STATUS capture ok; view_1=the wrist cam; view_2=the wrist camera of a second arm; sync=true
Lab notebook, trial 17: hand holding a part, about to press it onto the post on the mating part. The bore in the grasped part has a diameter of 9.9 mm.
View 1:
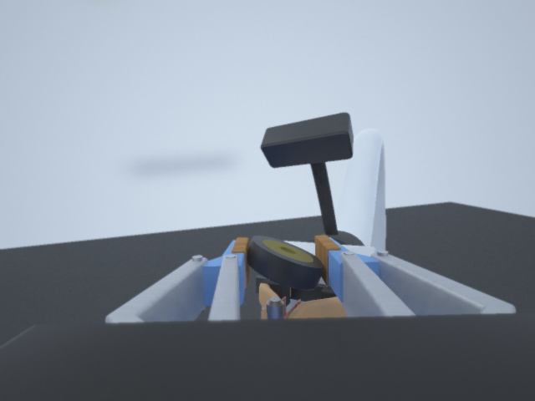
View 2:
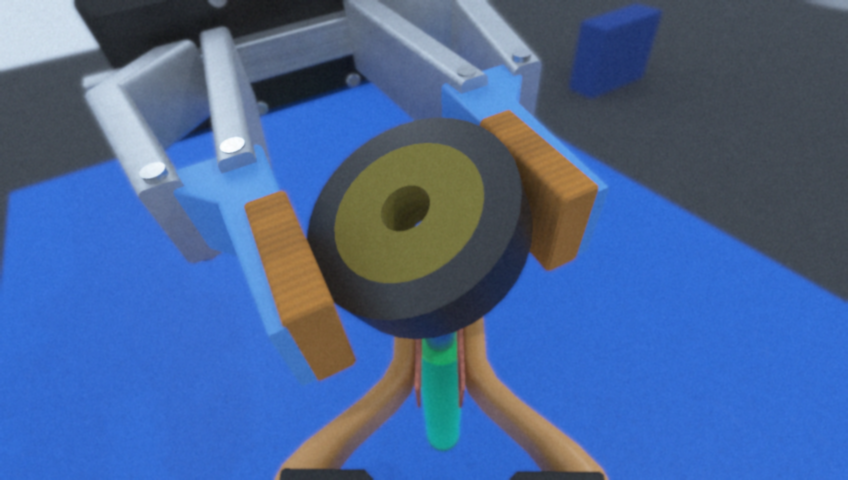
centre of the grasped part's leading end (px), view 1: (280, 270)
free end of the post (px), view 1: (275, 299)
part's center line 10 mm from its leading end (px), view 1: (286, 254)
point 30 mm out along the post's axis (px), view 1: (273, 245)
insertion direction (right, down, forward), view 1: [0.03, 1.00, 0.04]
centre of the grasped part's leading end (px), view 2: (428, 238)
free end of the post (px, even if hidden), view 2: (437, 260)
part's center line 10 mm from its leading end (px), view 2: (410, 214)
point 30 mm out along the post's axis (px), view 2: (434, 165)
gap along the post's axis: 14.6 mm
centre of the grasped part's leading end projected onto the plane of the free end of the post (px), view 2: (431, 277)
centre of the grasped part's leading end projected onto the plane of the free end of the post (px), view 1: (281, 296)
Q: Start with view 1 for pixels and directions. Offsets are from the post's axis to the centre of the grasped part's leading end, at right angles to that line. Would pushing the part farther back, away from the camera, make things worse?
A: Yes
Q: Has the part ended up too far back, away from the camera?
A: Yes
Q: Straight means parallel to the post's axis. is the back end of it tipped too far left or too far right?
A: right
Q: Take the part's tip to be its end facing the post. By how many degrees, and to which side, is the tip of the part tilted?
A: 21° to the left
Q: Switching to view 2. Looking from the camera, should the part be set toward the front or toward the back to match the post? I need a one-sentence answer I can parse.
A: It should be set toward the back.
